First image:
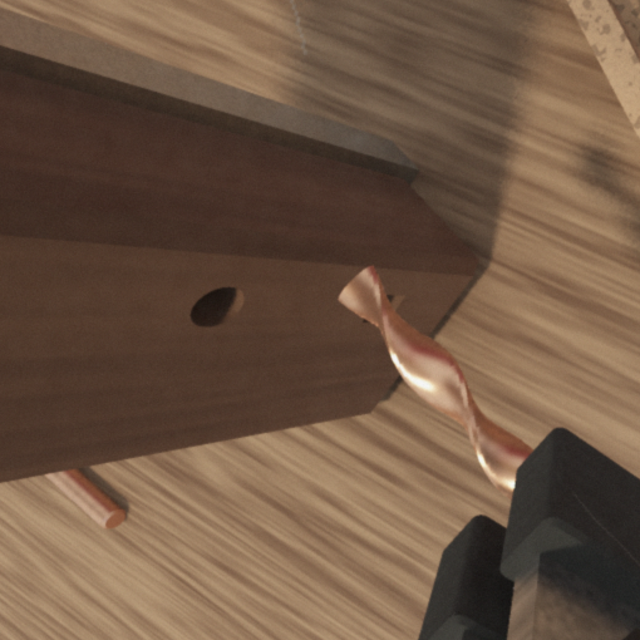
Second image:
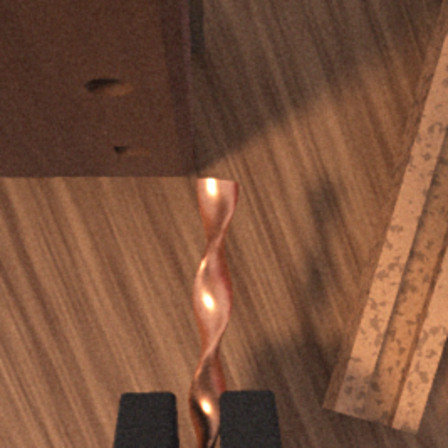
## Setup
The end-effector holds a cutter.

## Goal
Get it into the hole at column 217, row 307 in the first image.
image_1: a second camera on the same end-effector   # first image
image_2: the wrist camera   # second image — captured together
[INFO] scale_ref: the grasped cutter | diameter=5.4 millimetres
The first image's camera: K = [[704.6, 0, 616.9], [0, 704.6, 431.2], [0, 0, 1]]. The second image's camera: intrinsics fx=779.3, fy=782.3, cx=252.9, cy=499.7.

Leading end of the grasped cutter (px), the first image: (356, 283)
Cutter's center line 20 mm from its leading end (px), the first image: (480, 428)
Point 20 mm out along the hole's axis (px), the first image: (331, 441)
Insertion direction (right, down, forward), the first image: [-0.67, -0.72, 0.15]
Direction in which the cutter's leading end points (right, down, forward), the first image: [-0.65, -0.75, 0.04]
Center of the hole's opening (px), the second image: (109, 87)
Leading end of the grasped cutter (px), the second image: (218, 181)
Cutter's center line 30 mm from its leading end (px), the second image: (207, 416)
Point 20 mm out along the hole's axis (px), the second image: (117, 260)
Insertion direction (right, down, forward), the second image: [-0.02, -0.99, -0.16]
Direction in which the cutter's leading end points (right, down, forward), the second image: [0.06, -0.97, -0.24]
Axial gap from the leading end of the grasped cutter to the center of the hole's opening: 9.9 mm
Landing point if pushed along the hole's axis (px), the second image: (216, 97)
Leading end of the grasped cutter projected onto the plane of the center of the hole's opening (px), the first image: (298, 218)

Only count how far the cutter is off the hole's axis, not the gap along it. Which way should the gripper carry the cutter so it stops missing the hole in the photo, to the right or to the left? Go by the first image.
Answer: It should carry it to the left.

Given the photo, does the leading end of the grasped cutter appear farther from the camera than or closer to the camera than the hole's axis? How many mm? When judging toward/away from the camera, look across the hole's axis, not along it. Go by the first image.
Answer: Closer, 4.6 mm

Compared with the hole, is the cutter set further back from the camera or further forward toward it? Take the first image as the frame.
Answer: Further forward

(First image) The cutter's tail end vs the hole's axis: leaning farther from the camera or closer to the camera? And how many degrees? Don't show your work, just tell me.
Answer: Farther, 7 degrees

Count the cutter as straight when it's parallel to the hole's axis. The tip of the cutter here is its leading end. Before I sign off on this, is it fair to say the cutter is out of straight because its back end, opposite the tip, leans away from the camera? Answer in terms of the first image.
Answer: Yes

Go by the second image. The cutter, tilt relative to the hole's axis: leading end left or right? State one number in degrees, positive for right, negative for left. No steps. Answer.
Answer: 4

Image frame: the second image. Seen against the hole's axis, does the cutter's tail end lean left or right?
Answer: Left
